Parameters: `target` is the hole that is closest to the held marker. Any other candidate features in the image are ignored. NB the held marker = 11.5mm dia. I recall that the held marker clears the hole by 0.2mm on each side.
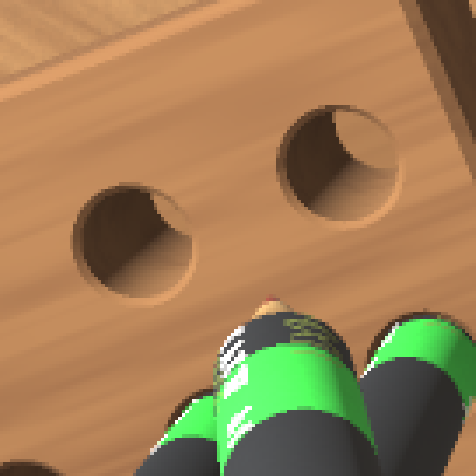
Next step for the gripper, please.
Tilt the held marker's tail end 15° left and 3° up in the image, pivoting on its leading end. Shift the held marker 5.6 mm up in the image. Then guide it straight in.
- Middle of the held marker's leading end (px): (271, 301)
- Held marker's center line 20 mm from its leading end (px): (284, 375)
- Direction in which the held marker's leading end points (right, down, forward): [-0.24, -0.29, 0.92]
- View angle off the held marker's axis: 18°
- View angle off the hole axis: 16°
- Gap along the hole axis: 33.7 mm
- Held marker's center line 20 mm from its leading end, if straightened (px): (220, 364)
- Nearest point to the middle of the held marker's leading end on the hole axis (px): (273, 241)
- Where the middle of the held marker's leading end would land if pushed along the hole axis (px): (339, 220)
